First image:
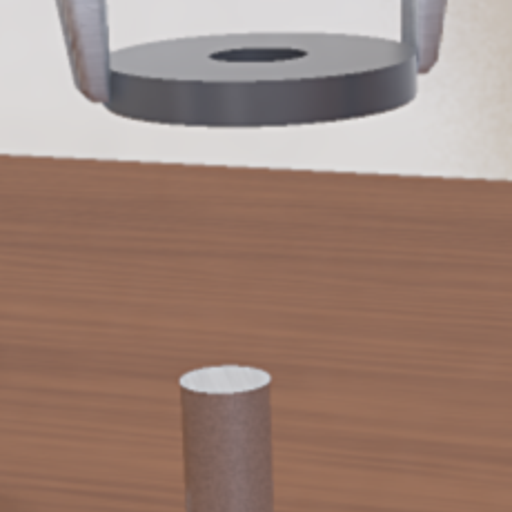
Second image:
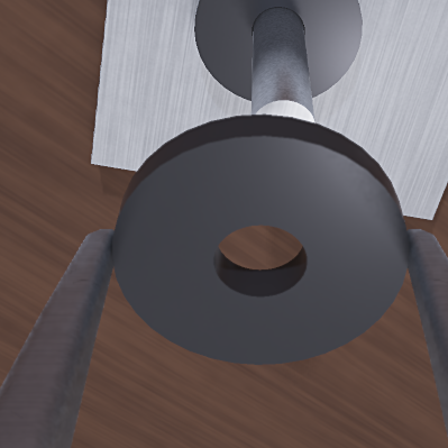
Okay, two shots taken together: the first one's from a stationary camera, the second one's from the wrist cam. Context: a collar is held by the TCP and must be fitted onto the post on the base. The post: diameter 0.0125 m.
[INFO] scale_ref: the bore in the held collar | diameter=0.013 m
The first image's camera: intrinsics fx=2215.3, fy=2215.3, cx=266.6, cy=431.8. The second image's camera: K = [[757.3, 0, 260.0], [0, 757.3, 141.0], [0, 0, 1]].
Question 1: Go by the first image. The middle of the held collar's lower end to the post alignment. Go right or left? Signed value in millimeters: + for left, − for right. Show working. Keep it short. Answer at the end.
Leading end at (259, 99), post at (224, 379)
Gap along the axis ≈ 39.3 mm
Pushed straight on, it lands at (268, 385)
Its miss has a component of 42.8 px right
Scale that way ≈ 7.28 px/mm
Offset = 42.8 / 7.28 = 5.9 mm
Answer: 5.9

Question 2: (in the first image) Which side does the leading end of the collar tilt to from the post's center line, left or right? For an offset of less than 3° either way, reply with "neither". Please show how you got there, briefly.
Leading end at (259, 99)
10 mm back along its center line: (257, 22)
If it were straight, that would be at (257, 22)
The difference has a component of 0.0 px right
At about 7.71 px/mm, that's 0.0 / 7.71 = 0.0 mm
Its rear end leans asin(0.0 / 10) = 0° that way
Answer: neither

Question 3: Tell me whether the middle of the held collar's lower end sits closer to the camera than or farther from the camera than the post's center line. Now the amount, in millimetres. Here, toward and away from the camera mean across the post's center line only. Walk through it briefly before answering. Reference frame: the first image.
The first image: leading end at (259, 99), post at (224, 379)
The second image: leading end at (260, 235), post at (283, 128)
Let g be the gap along the axis, d the offset away from the first image's camera, and s the offset to the right in the first image
s ≈ 5.9 mm
In the first image it looks 36.5 mm out along the axis: 0.96 g + 0.29 d = 36.5
In the second image it looks 15.4 mm out along the axis: 0.51 g + 0.79 d - 0.32 s = 15.4
Solving: g = 39.0 mm, d = -3.3 mm
Answer: Closer, 3.3 mm
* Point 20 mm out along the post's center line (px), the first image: (219, 238)
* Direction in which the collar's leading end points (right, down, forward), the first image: [0.03, 0.95, 0.31]
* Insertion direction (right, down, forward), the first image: [0.03, 0.95, 0.31]
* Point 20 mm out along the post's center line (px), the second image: (286, 188)
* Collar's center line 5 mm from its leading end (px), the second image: (260, 258)
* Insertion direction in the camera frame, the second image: [0.00, -0.53, 0.85]
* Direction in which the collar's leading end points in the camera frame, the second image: [0.00, -0.53, 0.85]
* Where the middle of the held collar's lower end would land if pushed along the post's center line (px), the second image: (260, 104)
